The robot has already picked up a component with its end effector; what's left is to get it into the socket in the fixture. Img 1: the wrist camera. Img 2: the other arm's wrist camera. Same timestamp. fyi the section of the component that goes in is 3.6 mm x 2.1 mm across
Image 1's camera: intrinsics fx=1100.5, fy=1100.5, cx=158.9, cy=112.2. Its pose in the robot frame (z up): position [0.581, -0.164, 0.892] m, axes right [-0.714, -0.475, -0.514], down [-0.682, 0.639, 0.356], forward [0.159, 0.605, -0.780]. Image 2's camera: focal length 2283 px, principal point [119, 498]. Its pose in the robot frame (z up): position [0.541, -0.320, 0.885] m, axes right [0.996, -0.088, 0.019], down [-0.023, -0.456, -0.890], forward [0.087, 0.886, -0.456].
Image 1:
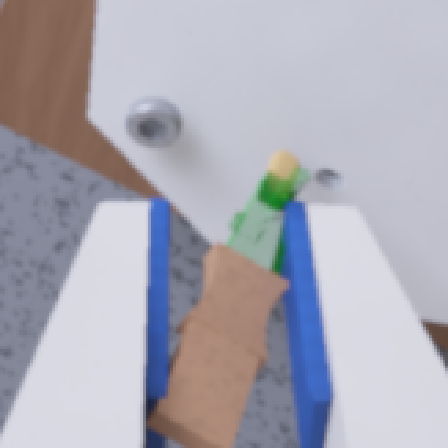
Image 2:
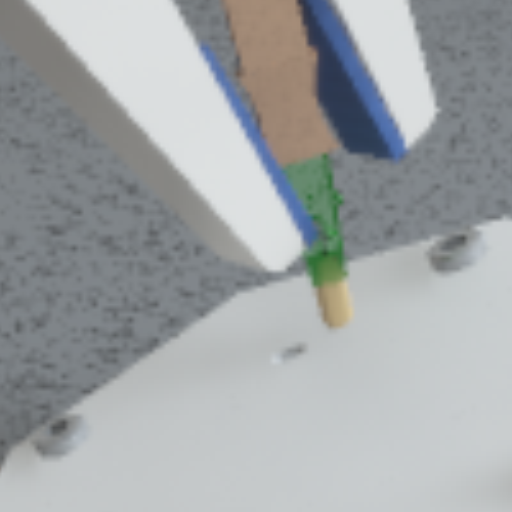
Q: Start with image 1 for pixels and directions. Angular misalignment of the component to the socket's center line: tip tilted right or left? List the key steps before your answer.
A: Tip at [288, 156]
30 mm back along its center line: [222, 339]
If it were straight, that would be at [270, 364]
The difference has a component of 48.9 px left
At about 10.66 px/mm, that's 48.9 / 10.66 = 4.6 mm
Its tail end leans asin(4.6 / 30) = 9° that way, so its tip points right
=> Right
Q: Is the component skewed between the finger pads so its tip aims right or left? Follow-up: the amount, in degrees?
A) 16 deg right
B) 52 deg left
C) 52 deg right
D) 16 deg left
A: A
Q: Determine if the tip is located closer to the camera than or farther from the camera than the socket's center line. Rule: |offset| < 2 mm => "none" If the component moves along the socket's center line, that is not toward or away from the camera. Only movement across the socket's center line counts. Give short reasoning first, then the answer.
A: Image 1: tip at [288, 156], socket at [330, 179]
Image 2: tip at [339, 324], socket at [289, 354]
Let g be the gap along the axis, d the offset away from image 1's camera, and s the offset to the right in image 1
s ≈ -5.1 mm
In image 1 it looks -2.4 mm out along the axis: 0.67 g + 0.74 d + 0.02 s = -2.4
In image 2 it looks 0.5 mm out along the axis: 0.9 g + 0.37 d - 0.21 s = 0.5
Solving: g = 1.0 mm, d = -4.0 mm
=> Closer
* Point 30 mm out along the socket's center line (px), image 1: [323, 386]
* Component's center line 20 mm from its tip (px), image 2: [298, 157]
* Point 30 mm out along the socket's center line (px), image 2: [177, 121]
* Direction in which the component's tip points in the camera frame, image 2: [0.26, 0.85, 0.45]
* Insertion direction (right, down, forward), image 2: [0.43, 0.79, 0.45]
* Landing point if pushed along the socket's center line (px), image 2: [343, 332]
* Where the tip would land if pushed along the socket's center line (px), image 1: [288, 150]
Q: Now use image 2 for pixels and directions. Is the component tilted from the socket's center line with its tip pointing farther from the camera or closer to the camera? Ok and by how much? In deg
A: 0 deg
